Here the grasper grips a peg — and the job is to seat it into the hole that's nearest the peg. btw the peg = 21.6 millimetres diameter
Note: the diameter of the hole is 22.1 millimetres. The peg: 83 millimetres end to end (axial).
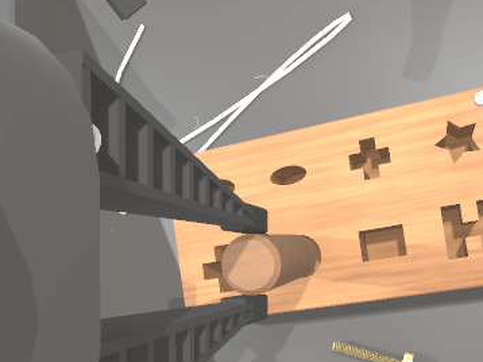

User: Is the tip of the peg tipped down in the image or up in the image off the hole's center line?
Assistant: up
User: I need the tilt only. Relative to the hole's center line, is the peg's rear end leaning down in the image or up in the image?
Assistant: down
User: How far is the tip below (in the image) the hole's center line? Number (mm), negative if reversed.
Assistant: 0.0
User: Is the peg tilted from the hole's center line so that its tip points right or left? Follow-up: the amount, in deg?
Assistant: 4° left
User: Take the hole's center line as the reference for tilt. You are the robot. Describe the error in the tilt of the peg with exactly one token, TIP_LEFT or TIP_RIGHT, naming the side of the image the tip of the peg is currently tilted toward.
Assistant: TIP_LEFT
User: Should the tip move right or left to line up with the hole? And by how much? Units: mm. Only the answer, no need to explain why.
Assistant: 0.1 mm left
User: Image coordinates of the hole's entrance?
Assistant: (300, 256)
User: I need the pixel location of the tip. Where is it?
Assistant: (295, 256)
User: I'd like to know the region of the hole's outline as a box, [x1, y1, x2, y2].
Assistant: [279, 234, 321, 277]
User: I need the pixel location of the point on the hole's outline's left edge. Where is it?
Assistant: (279, 256)
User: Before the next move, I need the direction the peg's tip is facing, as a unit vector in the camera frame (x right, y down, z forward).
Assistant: [0.22, -0.06, 0.97]
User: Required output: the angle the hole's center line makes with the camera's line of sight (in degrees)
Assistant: 14
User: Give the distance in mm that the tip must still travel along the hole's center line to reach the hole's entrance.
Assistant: Hard to tell from nearly end-on: probably 1 to 29 mm. A look from the side would settle it.
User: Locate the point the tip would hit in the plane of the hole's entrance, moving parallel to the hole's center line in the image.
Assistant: (300, 256)
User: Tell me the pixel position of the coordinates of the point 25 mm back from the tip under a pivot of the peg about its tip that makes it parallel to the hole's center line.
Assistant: (282, 256)
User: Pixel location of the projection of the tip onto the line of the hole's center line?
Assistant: (295, 256)
